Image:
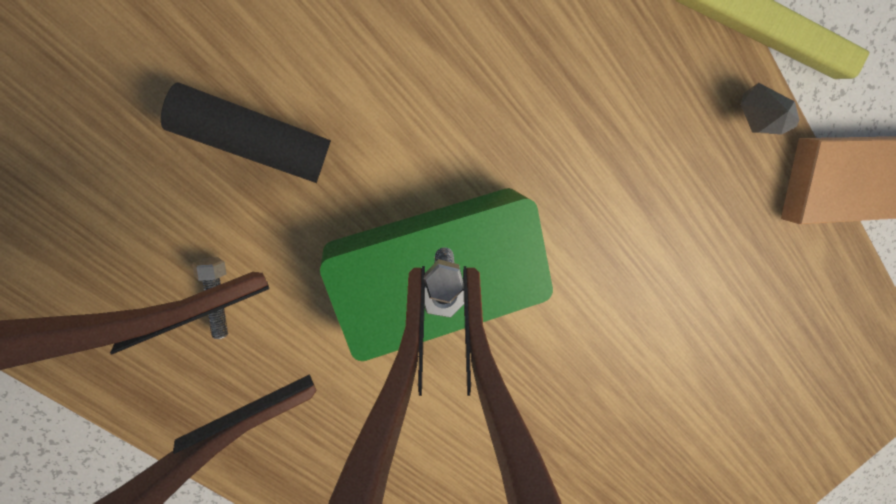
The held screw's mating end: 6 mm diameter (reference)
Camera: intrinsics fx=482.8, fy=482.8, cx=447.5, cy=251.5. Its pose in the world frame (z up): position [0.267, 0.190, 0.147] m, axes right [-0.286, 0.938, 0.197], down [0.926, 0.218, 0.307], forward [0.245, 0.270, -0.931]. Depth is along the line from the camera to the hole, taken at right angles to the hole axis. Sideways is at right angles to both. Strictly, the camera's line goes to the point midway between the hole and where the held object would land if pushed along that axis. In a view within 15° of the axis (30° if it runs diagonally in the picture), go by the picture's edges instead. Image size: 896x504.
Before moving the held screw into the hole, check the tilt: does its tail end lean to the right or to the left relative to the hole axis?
Left

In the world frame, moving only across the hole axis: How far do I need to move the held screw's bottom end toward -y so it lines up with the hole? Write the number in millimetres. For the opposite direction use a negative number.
-9.8

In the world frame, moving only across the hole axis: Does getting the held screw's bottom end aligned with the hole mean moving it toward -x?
No

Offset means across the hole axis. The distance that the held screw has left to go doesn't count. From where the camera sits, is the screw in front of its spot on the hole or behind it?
in front

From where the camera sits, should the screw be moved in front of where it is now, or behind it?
behind

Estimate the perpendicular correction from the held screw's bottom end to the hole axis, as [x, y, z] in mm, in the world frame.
[19.6, 9.8, 0.0]

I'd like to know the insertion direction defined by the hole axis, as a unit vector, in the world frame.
[0.00, 0.00, -1.00]

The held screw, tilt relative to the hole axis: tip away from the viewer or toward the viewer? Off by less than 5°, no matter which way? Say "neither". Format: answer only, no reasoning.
Away

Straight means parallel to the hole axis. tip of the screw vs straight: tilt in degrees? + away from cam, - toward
+9°

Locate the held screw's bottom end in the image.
(444, 256)

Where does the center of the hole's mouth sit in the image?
(444, 296)

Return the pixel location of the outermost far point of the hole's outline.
(449, 304)

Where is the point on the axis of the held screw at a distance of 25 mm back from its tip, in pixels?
(444, 279)

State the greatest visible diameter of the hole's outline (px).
20 px

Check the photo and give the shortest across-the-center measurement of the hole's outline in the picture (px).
18 px

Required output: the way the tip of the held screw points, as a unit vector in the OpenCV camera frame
[-0.01, -0.23, 0.97]

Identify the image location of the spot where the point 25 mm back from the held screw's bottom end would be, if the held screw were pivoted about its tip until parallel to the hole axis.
(462, 286)
